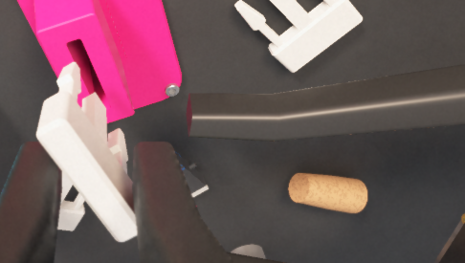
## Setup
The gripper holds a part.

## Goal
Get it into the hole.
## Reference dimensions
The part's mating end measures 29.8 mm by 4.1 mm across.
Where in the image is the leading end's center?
[94, 103]
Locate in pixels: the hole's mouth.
[90, 77]
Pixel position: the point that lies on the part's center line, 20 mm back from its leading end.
[93, 136]
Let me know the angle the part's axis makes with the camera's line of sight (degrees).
24°
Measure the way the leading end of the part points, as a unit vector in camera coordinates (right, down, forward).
[-0.08, -0.45, 0.89]
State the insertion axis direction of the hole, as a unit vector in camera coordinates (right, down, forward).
[-0.19, -0.71, 0.68]
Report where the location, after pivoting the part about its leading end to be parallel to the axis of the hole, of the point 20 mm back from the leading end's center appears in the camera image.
[103, 155]
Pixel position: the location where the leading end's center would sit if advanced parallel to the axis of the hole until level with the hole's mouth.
[88, 69]
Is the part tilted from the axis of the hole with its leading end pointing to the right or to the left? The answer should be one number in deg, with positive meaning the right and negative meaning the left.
4
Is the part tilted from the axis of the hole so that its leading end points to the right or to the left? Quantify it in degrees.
Right, 4°
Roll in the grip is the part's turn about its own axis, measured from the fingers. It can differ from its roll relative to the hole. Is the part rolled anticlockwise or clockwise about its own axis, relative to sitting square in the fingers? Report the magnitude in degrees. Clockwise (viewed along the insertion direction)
Anticlockwise, 32°
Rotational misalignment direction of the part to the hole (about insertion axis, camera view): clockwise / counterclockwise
counterclockwise
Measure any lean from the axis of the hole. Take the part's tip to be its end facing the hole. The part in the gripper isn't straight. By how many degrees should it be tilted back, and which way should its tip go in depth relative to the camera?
20°, tip toward the camera
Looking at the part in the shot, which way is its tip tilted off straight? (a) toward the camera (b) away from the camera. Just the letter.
b
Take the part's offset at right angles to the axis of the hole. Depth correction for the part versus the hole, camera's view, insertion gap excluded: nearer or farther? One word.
farther
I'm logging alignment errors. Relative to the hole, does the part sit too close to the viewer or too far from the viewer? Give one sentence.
It sits too close to the viewer.
